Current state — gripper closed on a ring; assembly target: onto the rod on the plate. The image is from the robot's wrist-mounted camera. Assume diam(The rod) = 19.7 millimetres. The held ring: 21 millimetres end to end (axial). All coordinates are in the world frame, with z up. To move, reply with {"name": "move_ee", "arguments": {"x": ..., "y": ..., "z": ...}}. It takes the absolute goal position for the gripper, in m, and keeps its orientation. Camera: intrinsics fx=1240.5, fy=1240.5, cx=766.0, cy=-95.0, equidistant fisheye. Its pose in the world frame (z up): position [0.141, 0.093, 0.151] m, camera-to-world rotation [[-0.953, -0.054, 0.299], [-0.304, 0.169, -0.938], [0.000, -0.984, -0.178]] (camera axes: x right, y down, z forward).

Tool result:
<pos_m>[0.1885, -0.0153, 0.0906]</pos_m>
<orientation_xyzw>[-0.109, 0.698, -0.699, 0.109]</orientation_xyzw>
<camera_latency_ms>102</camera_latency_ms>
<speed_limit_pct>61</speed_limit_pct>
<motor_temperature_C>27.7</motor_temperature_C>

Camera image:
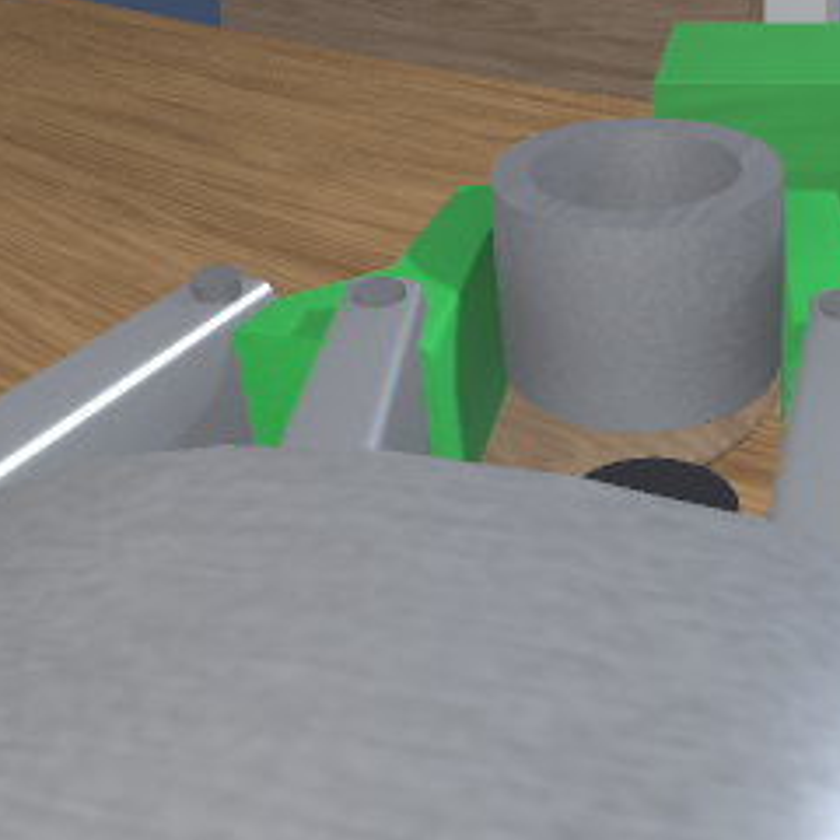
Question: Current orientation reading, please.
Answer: [-0.109, 0.698, -0.699, 0.109]

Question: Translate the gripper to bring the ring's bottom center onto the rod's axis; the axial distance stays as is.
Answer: {"name": "move_ee", "arguments": {"x": 0.1887, "y": -0.0152, "z": 0.0906}}
